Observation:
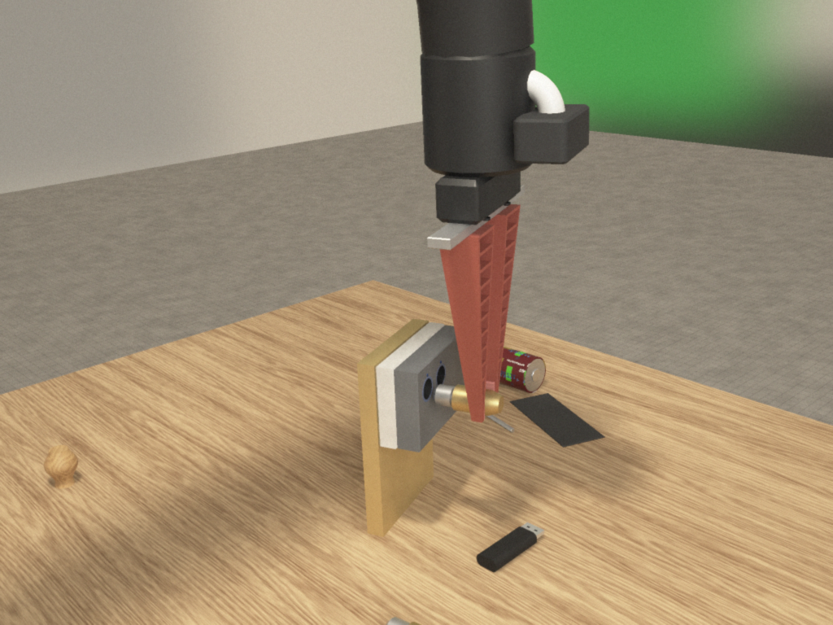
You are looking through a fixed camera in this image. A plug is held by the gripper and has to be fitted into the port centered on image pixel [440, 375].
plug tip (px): (436, 394)
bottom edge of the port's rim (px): (439, 386)
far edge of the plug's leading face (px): (438, 394)
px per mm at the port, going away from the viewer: 0.6
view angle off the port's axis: 69°
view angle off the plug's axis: 68°
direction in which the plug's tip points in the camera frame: [-0.91, -0.11, 0.40]
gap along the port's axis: 2.3 mm
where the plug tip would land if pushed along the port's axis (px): (432, 393)
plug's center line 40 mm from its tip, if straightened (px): (495, 403)

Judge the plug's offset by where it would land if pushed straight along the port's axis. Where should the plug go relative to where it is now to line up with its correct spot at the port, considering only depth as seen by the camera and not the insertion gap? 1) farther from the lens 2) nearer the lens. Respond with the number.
1

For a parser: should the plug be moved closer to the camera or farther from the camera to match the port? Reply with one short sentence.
It should be moved farther from the camera.

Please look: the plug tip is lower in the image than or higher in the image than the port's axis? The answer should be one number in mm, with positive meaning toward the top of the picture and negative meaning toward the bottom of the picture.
-12.0

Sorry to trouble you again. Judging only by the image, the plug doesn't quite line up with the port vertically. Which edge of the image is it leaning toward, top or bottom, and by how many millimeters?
Bottom, 12.0 mm

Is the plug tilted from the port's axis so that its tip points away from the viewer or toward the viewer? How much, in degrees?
0°

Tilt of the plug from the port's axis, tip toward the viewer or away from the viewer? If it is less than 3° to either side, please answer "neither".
neither
